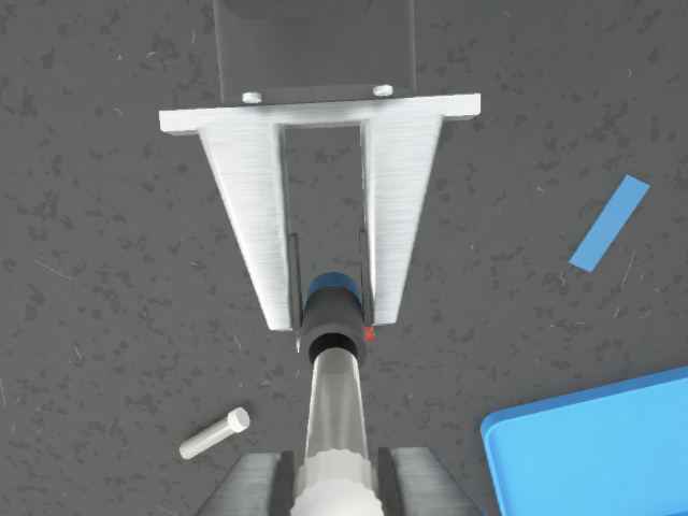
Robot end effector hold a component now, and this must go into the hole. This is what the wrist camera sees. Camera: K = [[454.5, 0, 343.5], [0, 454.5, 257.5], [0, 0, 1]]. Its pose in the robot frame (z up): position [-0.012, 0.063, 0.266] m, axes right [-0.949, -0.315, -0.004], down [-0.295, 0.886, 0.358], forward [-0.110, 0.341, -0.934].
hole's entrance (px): (333, 354)
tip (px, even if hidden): (335, 366)
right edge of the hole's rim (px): (357, 353)
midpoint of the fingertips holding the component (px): (336, 472)
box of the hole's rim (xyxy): [308, 332, 357, 374]
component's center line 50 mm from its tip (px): (336, 500)
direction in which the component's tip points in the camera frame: [-0.02, -0.22, 0.98]
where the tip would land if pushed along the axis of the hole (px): (335, 360)

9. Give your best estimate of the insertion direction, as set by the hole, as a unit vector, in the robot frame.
[0.02, 0.01, -1.00]

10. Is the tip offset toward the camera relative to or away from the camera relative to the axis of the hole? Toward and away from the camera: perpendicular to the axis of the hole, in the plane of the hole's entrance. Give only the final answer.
away

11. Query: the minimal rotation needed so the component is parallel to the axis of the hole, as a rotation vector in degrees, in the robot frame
[-8, -3, 0]

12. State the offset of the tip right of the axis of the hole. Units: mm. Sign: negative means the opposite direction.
0.8

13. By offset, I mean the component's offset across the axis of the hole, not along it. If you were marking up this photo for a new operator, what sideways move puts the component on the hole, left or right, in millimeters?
Left, 0.8 mm

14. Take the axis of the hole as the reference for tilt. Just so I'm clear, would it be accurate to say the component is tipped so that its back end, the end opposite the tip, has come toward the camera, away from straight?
Yes

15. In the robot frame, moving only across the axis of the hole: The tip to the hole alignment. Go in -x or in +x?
+x
